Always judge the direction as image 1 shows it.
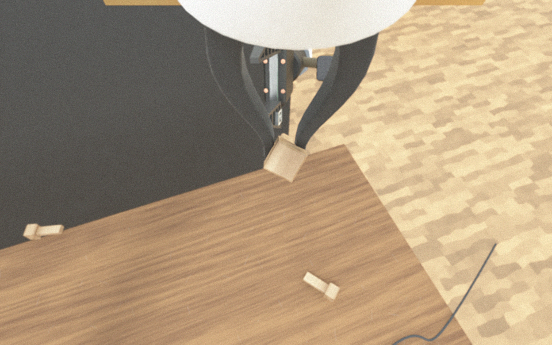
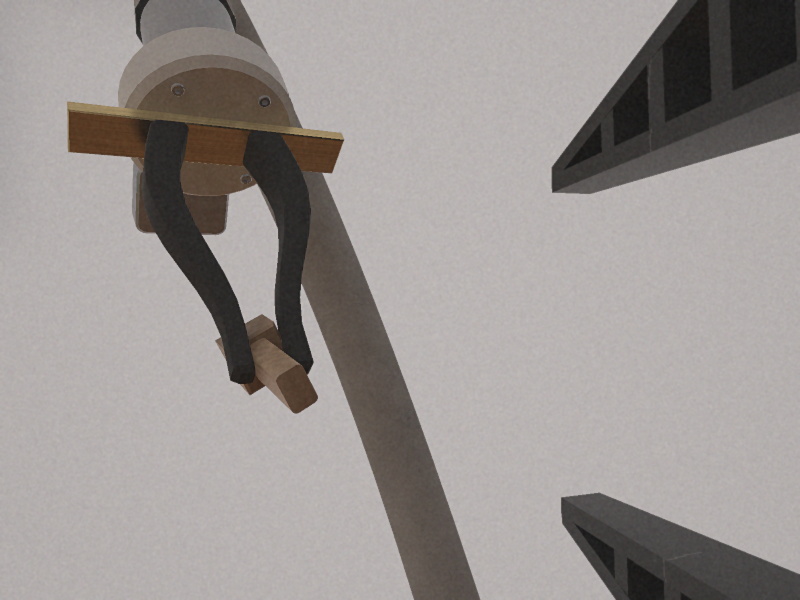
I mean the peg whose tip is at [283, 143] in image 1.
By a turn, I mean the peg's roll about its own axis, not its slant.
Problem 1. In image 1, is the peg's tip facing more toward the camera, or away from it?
away

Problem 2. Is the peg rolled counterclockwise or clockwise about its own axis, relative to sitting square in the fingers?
clockwise
